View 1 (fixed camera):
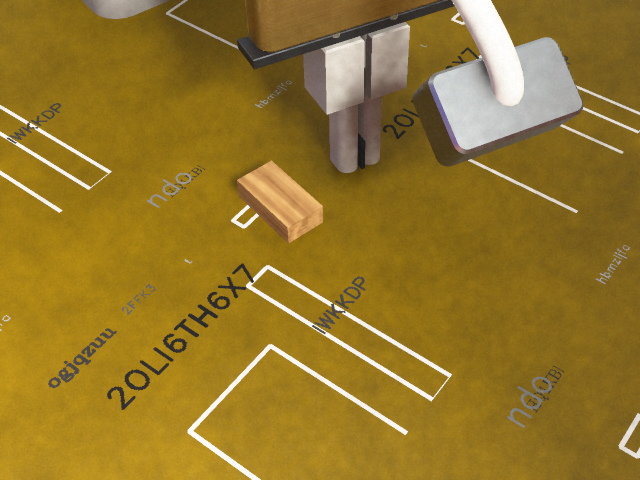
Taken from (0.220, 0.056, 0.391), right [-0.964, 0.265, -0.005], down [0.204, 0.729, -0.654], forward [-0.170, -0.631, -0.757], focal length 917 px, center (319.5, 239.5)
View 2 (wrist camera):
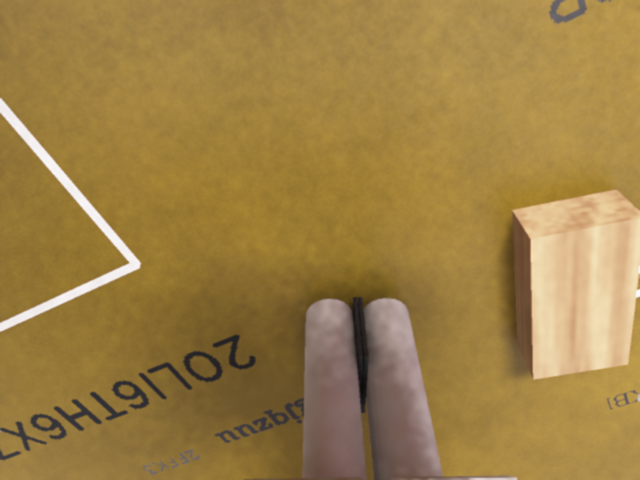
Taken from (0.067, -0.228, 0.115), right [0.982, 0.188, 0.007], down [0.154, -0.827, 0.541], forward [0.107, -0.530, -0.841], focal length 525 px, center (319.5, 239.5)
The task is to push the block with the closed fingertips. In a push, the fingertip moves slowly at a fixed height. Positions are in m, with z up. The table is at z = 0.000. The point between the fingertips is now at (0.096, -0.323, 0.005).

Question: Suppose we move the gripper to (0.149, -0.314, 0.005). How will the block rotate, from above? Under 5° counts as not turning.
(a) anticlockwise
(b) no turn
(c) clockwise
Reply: a

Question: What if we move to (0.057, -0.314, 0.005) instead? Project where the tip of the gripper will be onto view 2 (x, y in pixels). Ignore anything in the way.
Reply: (220, 279)
